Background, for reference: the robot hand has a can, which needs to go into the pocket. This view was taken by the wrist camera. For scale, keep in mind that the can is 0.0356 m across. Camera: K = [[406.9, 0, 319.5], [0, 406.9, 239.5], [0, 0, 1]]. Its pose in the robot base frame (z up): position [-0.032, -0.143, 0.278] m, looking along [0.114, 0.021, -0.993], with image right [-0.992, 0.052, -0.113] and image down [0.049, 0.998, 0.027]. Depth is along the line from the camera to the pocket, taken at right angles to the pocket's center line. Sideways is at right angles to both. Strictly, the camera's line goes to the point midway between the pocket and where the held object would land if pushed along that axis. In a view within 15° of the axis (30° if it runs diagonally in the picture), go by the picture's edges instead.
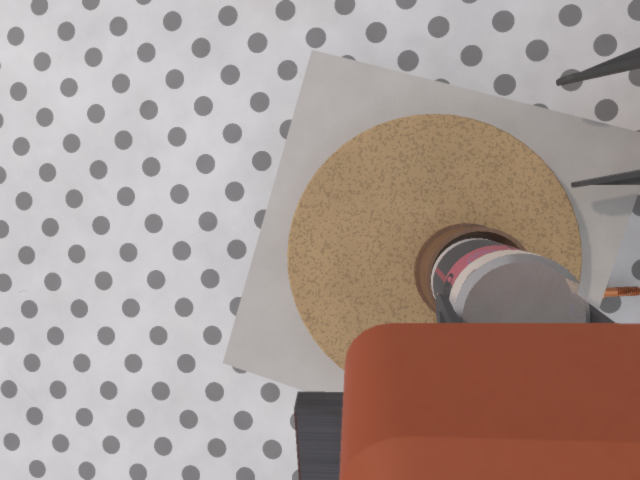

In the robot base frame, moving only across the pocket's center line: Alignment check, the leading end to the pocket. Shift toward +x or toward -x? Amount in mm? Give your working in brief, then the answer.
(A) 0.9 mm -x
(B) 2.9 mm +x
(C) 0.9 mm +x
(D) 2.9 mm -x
Move toward the bottom of the picture ≈ -1.3 mm, along [0.47, 0.88, 0.00]
Move further from the camera ≈ 2.6 mm, along [-0.88, 0.47, 0.00]
x: -1.3 × 0.47 + 2.6 × -0.88 = -2.9 mm
Answer: D
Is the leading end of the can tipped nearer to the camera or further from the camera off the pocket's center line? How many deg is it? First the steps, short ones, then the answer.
If it were straight, the can would be seen about 16° from end-on
It's seen about 16° from end-on
Its back end leans 16 - 16 = 0°
Answer: 0°
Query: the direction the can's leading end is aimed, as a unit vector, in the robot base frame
[-0.04, -0.05, -1.00]
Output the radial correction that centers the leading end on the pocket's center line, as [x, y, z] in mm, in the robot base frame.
[-3.0, 0.1, 0.0]
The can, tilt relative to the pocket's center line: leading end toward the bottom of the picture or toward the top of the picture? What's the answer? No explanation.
up
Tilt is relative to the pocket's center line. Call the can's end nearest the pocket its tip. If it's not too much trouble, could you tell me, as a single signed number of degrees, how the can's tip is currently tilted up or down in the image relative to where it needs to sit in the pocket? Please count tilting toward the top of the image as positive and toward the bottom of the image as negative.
+4°
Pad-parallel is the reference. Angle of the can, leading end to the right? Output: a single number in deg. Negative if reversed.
+4
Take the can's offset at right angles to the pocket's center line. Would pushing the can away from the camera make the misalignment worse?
No
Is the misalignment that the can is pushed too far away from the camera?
No
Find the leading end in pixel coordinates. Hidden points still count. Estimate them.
[474, 280]
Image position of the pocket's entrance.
[480, 279]
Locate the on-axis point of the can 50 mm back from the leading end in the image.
[512, 310]
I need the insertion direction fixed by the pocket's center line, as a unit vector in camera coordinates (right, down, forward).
[0.11, -0.03, 0.99]
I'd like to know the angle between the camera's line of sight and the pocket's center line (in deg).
16°
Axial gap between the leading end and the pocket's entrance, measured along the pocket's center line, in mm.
1.9 mm
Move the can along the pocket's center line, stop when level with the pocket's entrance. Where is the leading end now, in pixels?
[473, 279]
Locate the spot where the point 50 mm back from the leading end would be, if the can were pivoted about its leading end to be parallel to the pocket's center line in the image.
[519, 301]
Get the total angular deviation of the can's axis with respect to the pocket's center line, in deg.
4°
